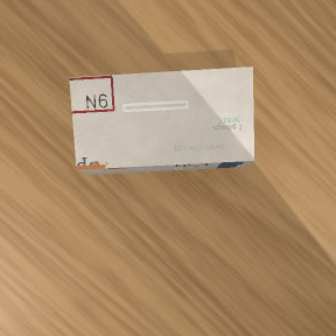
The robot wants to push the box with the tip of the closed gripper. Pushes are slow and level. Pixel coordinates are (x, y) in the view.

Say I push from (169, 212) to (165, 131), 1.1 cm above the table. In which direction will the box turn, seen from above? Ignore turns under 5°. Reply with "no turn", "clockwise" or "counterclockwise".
no turn

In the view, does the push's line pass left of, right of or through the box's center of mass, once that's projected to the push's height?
Through it

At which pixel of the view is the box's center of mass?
(164, 125)
